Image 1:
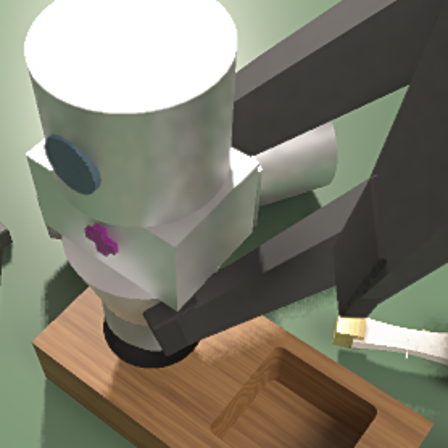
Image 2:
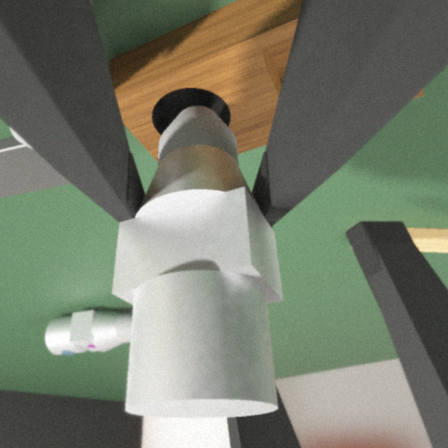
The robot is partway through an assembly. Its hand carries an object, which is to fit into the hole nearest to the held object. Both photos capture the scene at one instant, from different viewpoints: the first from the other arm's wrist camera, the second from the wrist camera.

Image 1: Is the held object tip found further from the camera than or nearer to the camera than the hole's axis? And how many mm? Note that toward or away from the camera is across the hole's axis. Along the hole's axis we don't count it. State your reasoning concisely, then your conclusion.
Image 1: tip at [156, 328], hole at [153, 323]
Image 2: tip at [197, 121], hole at [191, 119]
Let g be the gap along the axis, d the offset away from image 1's camera, and s the offset to the right in image 1
s ≈ 0.7 mm
In image 1 it looks -1.3 mm out along the axis: 0.52 g + 0.85 d = -1.3
In image 2 it looks 0.9 mm out along the axis: 0.7 g - 0.22 d - 0.67 s = 0.9
Solving: g = 1.2 mm, d = -2.3 mm
Final answer: Nearer, 2.3 mm

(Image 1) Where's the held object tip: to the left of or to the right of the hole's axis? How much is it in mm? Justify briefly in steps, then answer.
Tip at [156, 328], hole at [153, 323]
Gap along the axis ≈ 1.2 mm
Pushed straight in, it lands at [156, 330]
Its miss has a component of 2.3 px to the right
Scale that way ≈ 3.35 px/mm
Offset = 2.3 / 3.35 = 0.7 mm
Final answer: Right, 0.7 mm

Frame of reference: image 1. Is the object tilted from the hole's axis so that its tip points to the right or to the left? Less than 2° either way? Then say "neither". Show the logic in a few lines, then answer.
Tip at [156, 328]
50 mm back along its center line: [146, 220]
If it were straight, that would be at [144, 220]
The difference has a component of 1.8 px to the right
At about 4.2 px/mm, that's 1.8 / 4.2 = 0.4 mm
Its back end leans asin(0.4 / 50) = 0° that way
Final answer: neither
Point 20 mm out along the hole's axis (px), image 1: [149, 286]
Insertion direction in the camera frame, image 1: [0.04, 0.55, 0.84]
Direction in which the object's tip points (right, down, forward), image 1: [0.03, 0.55, 0.83]
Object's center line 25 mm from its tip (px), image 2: [198, 173]
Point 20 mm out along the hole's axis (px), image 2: [191, 159]
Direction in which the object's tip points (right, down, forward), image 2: [-0.01, -0.85, 0.52]
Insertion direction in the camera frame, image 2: [-0.01, -0.86, 0.52]
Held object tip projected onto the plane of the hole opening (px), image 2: [197, 119]
